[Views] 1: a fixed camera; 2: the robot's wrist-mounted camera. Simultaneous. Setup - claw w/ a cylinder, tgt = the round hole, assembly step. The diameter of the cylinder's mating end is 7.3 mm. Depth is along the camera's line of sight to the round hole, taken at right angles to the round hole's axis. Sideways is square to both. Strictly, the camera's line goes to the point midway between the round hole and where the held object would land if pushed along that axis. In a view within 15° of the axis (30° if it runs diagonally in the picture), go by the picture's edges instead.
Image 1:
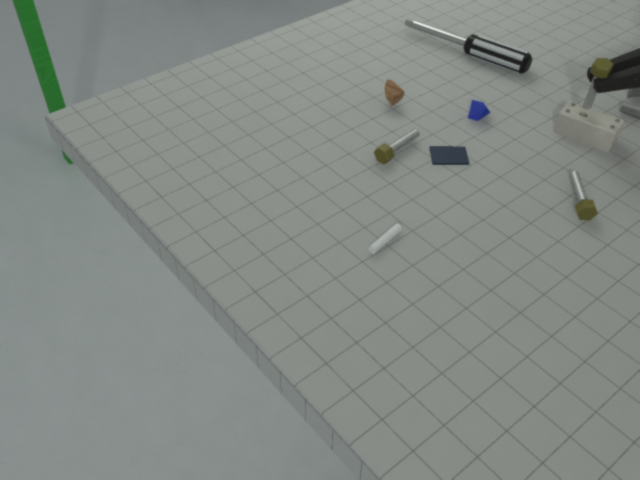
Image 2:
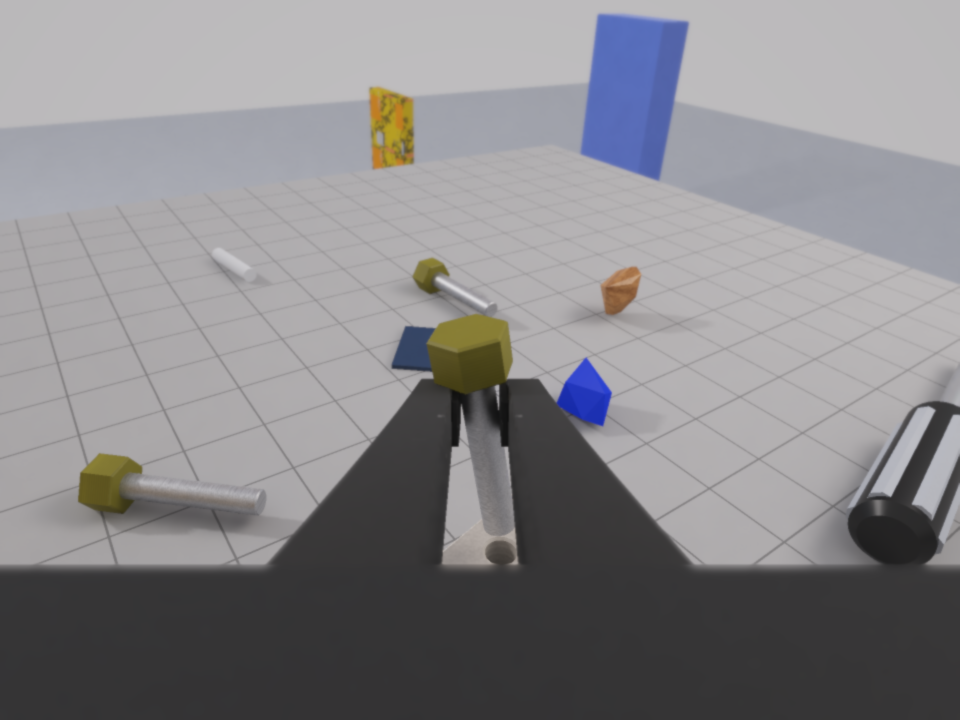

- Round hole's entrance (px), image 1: (584, 114)
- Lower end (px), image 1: (586, 107)
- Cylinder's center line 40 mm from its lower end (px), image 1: (600, 72)
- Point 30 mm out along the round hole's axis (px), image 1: (593, 84)
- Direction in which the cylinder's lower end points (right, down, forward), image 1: [0.05, 0.57, 0.82]
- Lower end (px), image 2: (499, 526)
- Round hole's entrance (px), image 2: (501, 550)
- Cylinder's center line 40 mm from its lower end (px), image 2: (474, 372)
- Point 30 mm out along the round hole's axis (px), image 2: (509, 451)
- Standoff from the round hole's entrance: 8.1 mm
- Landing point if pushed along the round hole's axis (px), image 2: (497, 550)
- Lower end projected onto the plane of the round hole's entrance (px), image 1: (584, 114)

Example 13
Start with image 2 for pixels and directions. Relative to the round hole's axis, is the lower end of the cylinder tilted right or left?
Right

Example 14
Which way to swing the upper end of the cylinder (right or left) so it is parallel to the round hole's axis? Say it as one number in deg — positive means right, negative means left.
11

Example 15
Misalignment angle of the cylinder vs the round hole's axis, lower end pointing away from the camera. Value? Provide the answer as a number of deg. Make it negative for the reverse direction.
-3

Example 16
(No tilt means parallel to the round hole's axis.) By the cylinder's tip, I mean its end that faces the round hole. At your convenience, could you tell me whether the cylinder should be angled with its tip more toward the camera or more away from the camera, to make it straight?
Away

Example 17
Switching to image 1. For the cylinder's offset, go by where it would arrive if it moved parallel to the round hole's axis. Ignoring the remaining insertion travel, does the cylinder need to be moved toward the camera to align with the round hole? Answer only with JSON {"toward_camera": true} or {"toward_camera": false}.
{"toward_camera": false}

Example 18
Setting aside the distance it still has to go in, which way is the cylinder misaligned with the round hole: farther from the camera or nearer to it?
Nearer
